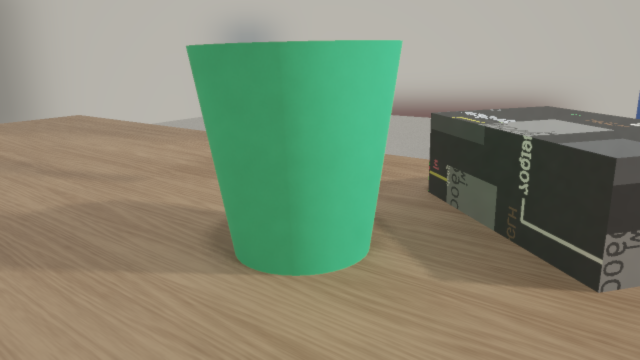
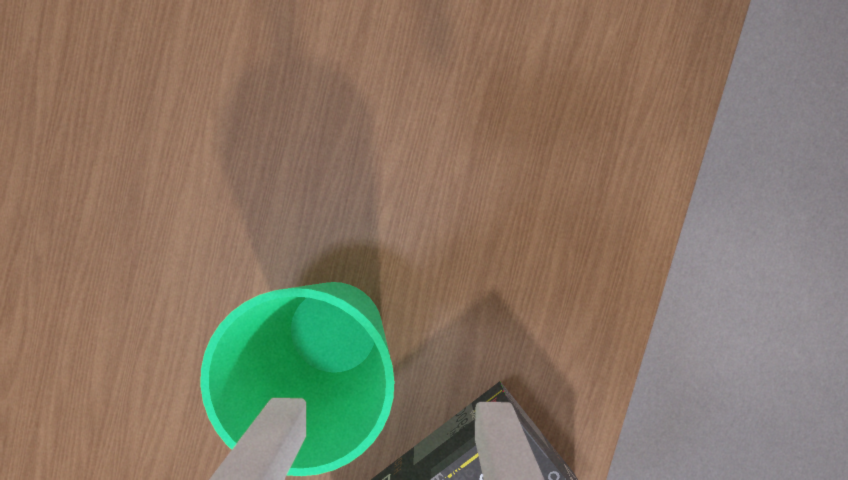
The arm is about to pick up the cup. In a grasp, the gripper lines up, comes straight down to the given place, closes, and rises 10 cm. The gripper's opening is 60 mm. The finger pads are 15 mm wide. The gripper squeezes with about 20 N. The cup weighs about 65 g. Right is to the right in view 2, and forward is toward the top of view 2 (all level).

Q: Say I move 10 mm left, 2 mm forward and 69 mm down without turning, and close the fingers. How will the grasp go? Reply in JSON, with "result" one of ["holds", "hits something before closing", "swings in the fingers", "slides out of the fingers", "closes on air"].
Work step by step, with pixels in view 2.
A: Open fingertips: (320, 351) and (440, 353)
Their height above the table: 47 mm
Way in: clear.
The fingers overlap it by 37 mm from their tips.
Width at the pads: 8 mm
Once gripped, the pads press on it about 10° from head-on.
Weight: about 65 g
Center of mass: (320, 350), 36 mm horizontally from the middle of where it's gripped
The pads can hold that.
Answer: {"result": "holds"}

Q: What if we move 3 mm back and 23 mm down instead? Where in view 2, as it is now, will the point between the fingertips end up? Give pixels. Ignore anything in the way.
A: (394, 401)

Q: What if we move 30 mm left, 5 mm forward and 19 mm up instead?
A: (289, 434)

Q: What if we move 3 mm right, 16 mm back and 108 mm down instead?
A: (408, 360)

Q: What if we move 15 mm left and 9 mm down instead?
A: (351, 409)

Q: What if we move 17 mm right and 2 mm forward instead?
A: (438, 414)

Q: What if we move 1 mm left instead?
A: (388, 420)

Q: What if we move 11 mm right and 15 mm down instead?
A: (421, 402)
